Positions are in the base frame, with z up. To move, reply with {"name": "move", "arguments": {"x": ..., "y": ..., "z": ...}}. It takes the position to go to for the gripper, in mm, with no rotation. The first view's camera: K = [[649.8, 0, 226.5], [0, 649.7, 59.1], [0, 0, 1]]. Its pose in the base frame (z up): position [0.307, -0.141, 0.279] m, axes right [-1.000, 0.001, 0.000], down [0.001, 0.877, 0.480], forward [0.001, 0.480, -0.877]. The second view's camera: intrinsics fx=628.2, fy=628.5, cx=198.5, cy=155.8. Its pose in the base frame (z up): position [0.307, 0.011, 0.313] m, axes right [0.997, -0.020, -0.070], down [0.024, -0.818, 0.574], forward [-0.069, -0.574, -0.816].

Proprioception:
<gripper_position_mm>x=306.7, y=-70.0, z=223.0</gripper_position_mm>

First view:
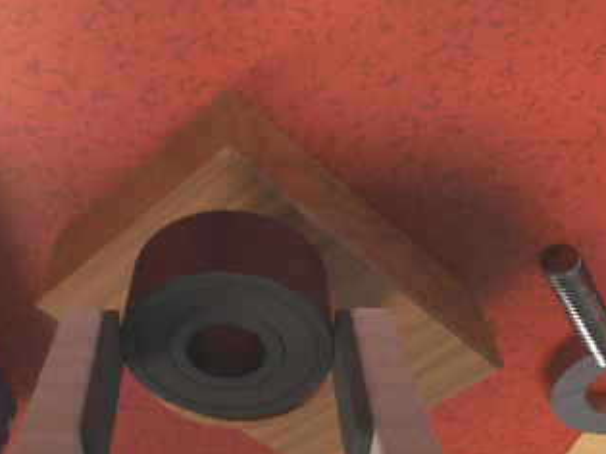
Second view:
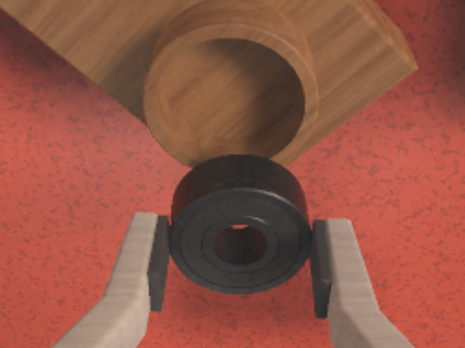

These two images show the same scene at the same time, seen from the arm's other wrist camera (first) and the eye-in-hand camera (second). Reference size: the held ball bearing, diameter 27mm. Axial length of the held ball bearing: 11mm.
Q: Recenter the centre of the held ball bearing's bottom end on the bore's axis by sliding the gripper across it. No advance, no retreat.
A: {"name": "move", "arguments": {"x": 304.6, "y": -48.0, "z": 223.0}}
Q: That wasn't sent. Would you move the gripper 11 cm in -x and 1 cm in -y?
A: {"name": "move", "arguments": {"x": 196.7, "y": -80.0, "z": 223.0}}
